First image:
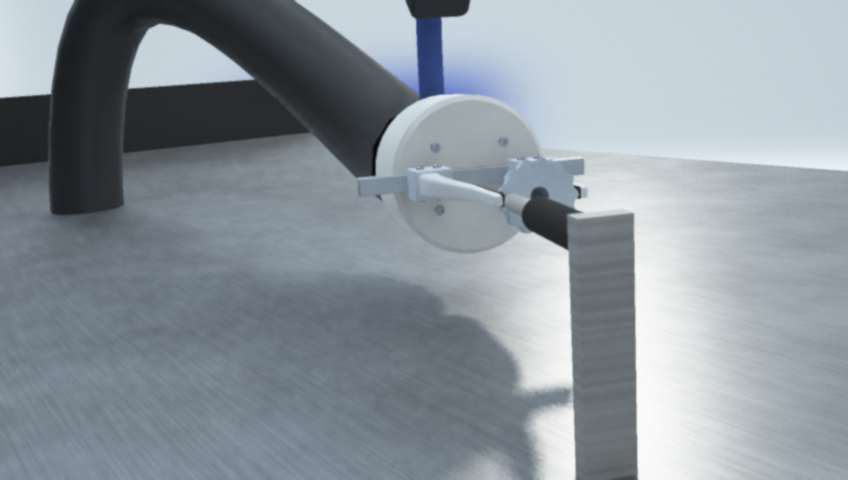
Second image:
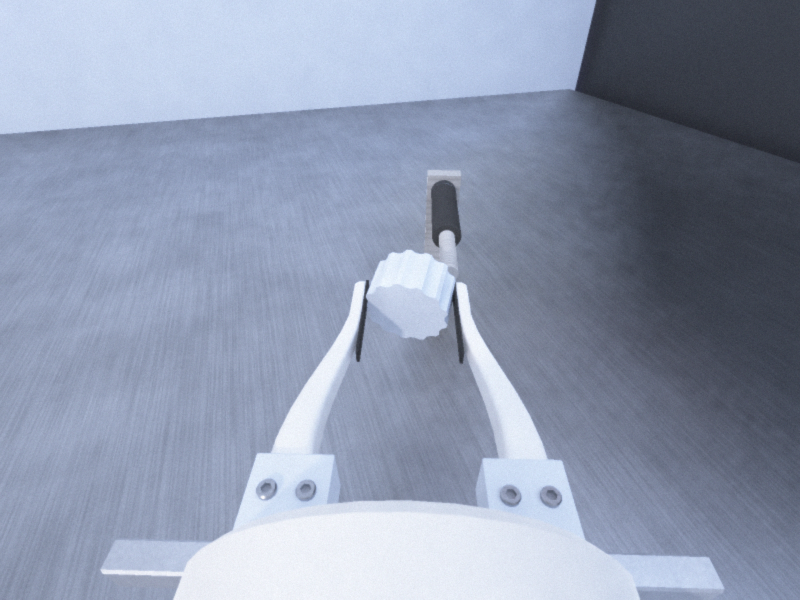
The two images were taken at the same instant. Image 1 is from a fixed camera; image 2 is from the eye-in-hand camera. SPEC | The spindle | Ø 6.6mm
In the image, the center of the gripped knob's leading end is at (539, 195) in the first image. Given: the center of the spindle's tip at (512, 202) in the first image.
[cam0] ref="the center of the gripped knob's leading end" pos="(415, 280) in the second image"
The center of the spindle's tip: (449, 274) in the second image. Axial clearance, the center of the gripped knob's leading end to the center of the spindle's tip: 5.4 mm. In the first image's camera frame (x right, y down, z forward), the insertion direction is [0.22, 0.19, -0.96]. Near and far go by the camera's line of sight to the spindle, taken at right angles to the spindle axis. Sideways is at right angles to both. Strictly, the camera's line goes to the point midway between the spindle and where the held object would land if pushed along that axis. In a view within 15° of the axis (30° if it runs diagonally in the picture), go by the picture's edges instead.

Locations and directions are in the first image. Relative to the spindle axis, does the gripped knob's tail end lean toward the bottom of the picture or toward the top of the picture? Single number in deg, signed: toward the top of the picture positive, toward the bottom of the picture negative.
-5

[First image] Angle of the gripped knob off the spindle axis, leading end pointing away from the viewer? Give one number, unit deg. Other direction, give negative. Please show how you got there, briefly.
Leading end at (539, 195)
10 mm back along its center line: (536, 197)
If it were straight, that would be at (530, 192)
The difference has a component of 6.6 px away from the viewer
At about 2.41 px/mm, that's 6.6 / 2.41 = 2.7 mm
Its tail end leans asin(2.7 / 10) = 16° that way, so its leading end points toward the viewer
Final answer: -16

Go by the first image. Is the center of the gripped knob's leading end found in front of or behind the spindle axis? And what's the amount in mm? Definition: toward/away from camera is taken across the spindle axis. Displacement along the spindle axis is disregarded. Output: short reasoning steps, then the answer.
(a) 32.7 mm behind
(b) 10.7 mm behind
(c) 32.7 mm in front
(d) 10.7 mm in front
The first image: leading end at (539, 195), spindle at (512, 202)
The second image: leading end at (415, 280), spindle at (449, 274)
Let g be the gap along the axis, d the offset away from the first image's camera, and s the offset downward in the first image
s ≈ -6.2 mm
In the first image it looks -8.0 mm out along the axis: 0.35 g - 0.94 d - 0.03 s = -8.0
In the second image it looks 1.2 mm out along the axis: 0.57 g + 0.28 d + 0.78 s = 1.2
Solving: g = 5.3 mm, d = 10.7 mm
Final answer: b
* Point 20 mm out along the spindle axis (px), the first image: (496, 195)
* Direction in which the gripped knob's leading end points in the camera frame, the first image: [0.01, -0.01, -1.00]
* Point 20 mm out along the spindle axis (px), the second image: (452, 308)
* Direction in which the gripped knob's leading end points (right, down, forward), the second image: [0.25, -0.75, 0.62]
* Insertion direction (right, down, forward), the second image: [0.05, -0.62, 0.79]
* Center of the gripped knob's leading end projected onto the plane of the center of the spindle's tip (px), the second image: (416, 271)
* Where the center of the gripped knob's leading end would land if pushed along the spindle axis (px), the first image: (544, 197)
